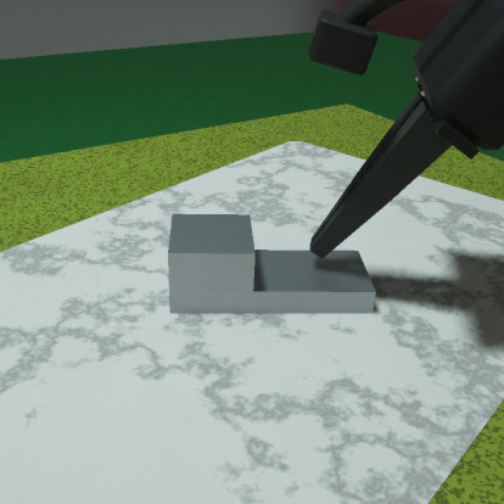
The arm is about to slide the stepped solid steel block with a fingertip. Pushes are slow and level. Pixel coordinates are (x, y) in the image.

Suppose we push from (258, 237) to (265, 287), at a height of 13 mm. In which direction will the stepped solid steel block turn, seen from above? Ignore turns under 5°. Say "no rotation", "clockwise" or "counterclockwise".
clockwise
